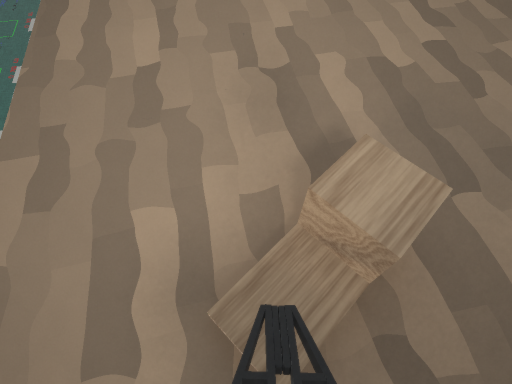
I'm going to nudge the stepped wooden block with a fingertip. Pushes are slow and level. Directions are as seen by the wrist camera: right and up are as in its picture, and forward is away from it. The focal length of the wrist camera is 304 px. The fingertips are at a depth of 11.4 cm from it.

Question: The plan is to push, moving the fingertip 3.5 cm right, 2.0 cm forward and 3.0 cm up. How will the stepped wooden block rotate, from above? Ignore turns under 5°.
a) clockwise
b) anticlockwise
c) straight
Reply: c
